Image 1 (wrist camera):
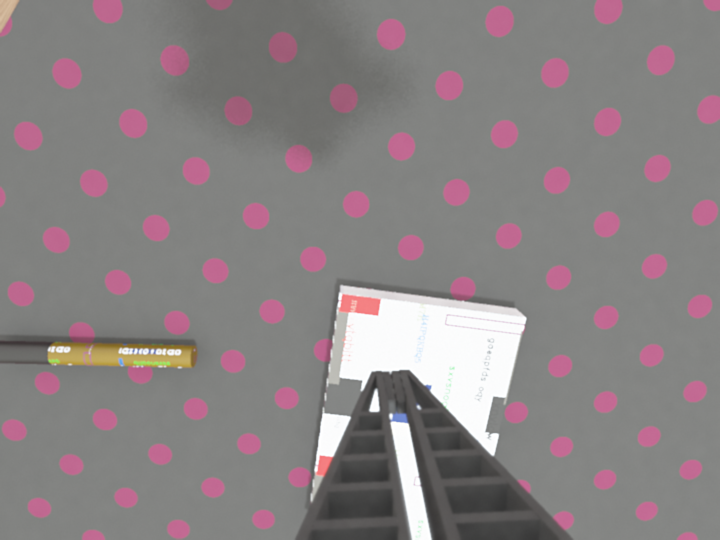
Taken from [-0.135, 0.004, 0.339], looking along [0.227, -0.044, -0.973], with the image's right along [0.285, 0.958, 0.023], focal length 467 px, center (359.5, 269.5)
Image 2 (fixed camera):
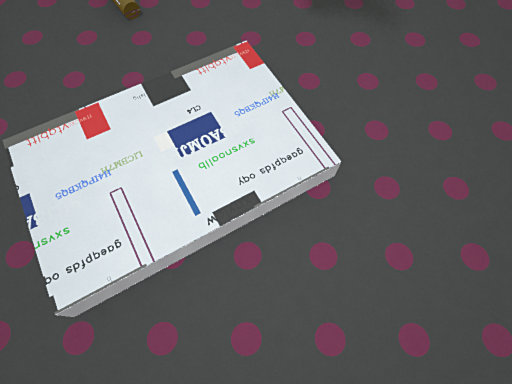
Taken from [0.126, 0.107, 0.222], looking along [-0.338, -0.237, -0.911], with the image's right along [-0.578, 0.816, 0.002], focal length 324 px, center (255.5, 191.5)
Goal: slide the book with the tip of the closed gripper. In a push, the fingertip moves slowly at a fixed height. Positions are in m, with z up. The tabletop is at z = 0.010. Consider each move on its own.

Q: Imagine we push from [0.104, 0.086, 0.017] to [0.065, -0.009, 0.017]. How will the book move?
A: It slides along with almost no turn.

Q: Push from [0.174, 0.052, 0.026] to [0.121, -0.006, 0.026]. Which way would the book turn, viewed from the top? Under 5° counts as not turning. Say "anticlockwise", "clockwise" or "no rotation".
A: clockwise

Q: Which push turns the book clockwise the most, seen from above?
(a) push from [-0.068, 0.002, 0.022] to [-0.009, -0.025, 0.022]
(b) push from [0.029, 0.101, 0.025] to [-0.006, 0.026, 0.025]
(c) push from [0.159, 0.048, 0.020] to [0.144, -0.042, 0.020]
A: (c)
